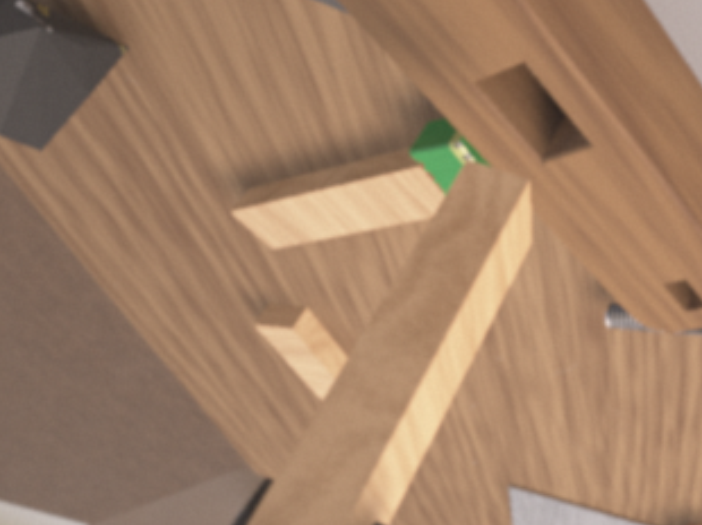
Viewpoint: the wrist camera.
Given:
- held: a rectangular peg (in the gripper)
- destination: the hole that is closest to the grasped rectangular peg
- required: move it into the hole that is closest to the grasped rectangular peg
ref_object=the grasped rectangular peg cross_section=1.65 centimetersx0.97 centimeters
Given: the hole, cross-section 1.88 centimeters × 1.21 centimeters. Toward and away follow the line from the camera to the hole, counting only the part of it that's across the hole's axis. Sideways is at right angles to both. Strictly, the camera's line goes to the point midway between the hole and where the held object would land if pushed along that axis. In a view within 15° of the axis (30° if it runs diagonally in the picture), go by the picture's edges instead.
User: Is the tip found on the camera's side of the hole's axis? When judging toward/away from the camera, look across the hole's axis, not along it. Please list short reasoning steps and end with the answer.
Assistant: Tip at [500, 203], hole at [532, 115]
Gap along the axis ≈ 23.6 mm
Pushed straight in, it lands at [553, 105]
Its miss has a component of 19.1 px towards the camera
Scale that way ≈ 3.95 px/mm
Offset = 19.1 / 3.95 = 4.8 mm
Answer: Yes

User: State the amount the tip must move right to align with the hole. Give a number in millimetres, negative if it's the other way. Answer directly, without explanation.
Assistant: -2.3

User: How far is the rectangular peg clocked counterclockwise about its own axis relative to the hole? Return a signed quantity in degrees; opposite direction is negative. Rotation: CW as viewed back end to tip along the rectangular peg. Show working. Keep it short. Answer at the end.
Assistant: Across its tip, its midline runs from [471, 193] to [530, 213]
Matched to the hole, that would run from [479, 208] to [522, 197]
So it's rolled about 42° clockwise
Answer: -42

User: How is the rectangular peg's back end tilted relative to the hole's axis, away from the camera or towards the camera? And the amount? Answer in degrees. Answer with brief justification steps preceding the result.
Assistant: Tip at [500, 203]
50 mm back along its center line: [335, 503]
If it were straight, that would be at [342, 497]
The difference has a component of 9.1 px away from the camera
At about 2.51 px/mm, that's 9.1 / 2.51 = 3.6 mm
Its back end leans asin(3.6 / 50) = 4° that way, so its tip points towards the camera
Answer: Away, 4°
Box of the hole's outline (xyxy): [472, 63, 590, 161]
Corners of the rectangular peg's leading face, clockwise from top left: [467, 159], [530, 180], [531, 243], [474, 224]
